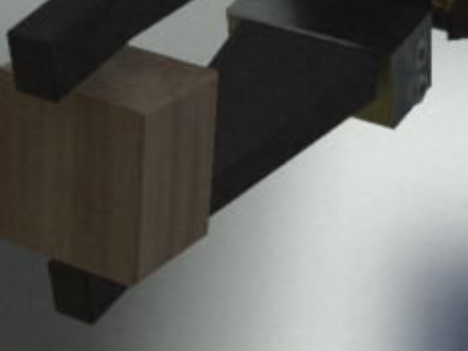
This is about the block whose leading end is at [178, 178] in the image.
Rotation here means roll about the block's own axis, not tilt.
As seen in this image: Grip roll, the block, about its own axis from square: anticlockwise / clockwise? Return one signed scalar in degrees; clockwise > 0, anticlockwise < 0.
14
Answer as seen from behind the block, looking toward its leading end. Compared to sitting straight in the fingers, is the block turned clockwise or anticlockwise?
Anticlockwise
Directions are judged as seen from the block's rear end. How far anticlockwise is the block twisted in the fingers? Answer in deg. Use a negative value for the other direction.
14
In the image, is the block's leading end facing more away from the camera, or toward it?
Toward
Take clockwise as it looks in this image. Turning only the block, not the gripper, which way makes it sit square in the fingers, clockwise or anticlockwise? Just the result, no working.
Anticlockwise
